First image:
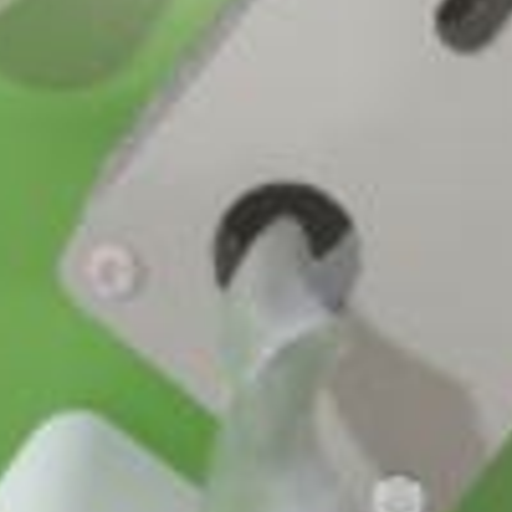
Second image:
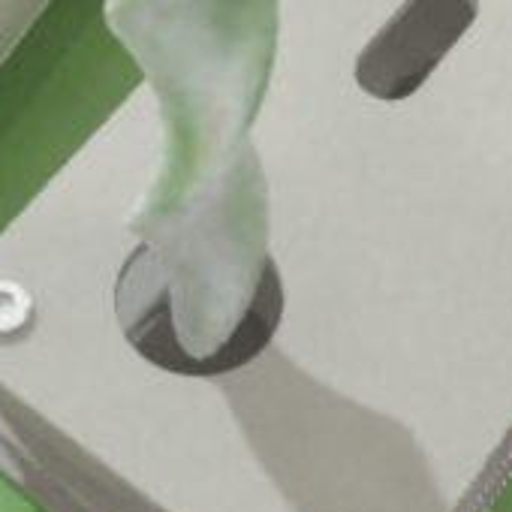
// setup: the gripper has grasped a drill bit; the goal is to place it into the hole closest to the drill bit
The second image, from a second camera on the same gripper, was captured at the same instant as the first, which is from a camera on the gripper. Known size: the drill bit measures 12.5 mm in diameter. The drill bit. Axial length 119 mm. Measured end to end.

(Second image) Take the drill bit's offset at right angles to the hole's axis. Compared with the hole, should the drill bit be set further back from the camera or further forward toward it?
Further back
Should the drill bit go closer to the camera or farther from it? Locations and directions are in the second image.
Farther
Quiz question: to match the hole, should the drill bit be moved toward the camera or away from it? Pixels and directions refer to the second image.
Away from it
